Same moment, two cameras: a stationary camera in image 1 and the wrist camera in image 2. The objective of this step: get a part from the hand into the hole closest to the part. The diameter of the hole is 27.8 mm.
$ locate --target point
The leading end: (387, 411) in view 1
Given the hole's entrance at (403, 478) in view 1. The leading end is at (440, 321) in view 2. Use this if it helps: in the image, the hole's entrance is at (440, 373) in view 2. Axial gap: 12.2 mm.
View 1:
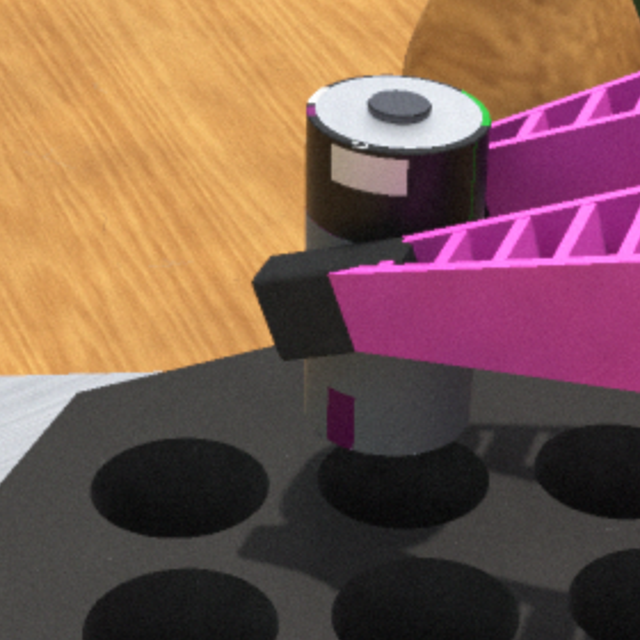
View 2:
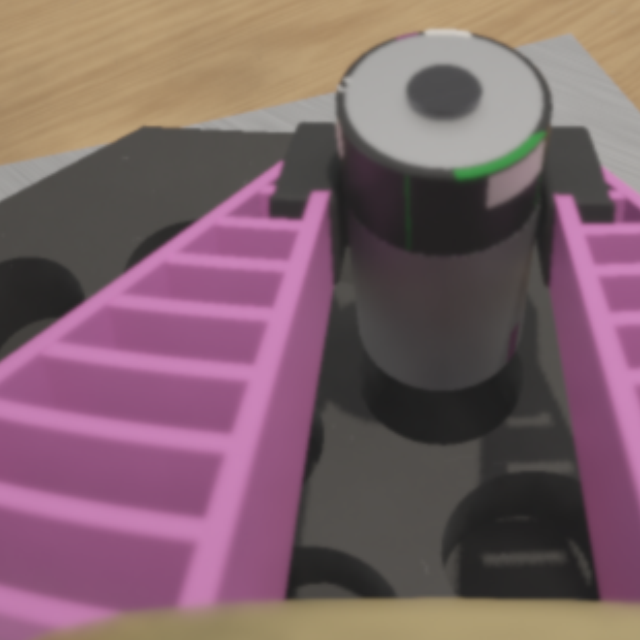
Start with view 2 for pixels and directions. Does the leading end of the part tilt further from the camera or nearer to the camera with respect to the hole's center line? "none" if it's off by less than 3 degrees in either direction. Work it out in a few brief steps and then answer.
Leading end at (440, 321)
50 mm back along its center line: (444, 95)
If it were straight, that would be at (442, 87)
The difference has a component of 8.1 px nearer to the camera
At about 5.46 px/mm, that's 8.1 / 5.46 = 1.5 mm
Its top leans asin(1.5 / 50) = 2° that way, so its leading end points further from the camera
=> none

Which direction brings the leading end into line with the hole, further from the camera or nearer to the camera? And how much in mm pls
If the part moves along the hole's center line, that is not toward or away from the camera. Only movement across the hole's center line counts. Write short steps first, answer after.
View 2: leading end at (440, 321), hole at (440, 373)
View 1: leading end at (387, 411), hole at (403, 478)
Let g be the gap along the axis, d the offset away from view 2's camera, and s the offset to the right in view 2
s ≈ -0.1 mm
In view 2 it looks 8.6 mm out along the axis: 0.51 g + 0.86 d = 8.6
In view 1 it looks 10.5 mm out along the axis: 0.82 g + 0.17 d + 0.54 s = 10.5
Solving: g = 12.3 mm, d = 2.7 mm
=> nearer, 2.7 mm
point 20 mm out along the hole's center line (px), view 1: (404, 371)
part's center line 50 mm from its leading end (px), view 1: (399, 111)
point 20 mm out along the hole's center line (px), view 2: (440, 308)
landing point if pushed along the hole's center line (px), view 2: (440, 360)
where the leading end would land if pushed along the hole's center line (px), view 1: (387, 475)

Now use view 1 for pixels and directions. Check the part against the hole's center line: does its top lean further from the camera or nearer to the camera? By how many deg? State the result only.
0 degrees
